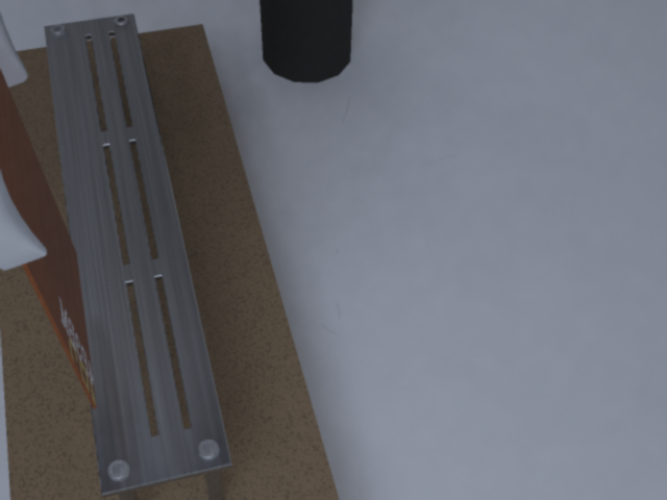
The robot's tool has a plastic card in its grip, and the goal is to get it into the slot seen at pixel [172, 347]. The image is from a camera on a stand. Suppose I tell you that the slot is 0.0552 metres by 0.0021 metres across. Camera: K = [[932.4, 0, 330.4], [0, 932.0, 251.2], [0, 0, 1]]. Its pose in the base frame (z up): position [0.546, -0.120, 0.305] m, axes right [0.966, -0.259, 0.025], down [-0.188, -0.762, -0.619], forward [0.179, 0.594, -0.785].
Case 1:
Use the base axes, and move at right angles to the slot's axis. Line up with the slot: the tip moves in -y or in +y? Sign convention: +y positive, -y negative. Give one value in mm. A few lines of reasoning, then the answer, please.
Move right ≈ 22.4 mm, along [1.00, 0.08, 0.00]
Move away from the camera ≈ -3.4 mm, along [-0.08, 1.00, 0.00]
y: 22.4 × 0.08 + -3.4 × 1.0 = -1.6 mm
Answer: -1.6

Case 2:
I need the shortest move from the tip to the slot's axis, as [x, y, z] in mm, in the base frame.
[22.6, -1.6, 0.0]

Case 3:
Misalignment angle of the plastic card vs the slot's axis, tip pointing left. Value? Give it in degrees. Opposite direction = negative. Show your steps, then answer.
Tip at (84, 326)
50 mm back along its center line: (34, 213)
If it were straight, that would be at (46, 210)
The difference has a component of 12.9 px left
At about 4.34 px/mm, that's 12.9 / 4.34 = 3.0 mm
Its upper end leans asin(3.0 / 50) = 3° that way, so its tip points right
Answer: -3

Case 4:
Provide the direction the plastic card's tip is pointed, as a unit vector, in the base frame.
[0.06, 0.00, -1.00]

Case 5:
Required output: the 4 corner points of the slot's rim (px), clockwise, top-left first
(155, 277), (161, 276), (190, 426), (183, 427)

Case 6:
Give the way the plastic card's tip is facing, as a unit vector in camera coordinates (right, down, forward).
[0.03, 0.61, 0.79]

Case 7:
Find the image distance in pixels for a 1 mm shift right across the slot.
3.4

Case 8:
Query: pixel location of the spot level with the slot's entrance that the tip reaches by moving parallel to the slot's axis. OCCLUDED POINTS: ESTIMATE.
(95, 359)
